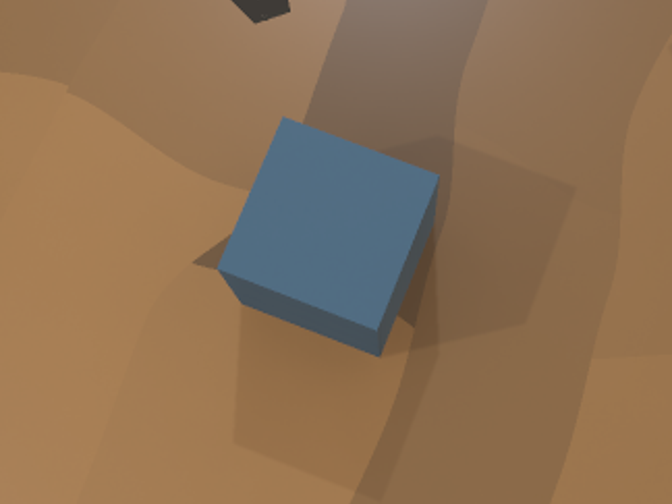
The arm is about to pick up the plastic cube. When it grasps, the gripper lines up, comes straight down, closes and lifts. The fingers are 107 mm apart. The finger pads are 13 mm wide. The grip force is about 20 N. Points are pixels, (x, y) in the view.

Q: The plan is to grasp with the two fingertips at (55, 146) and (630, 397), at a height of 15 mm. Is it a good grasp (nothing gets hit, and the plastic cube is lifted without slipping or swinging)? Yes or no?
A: Yes
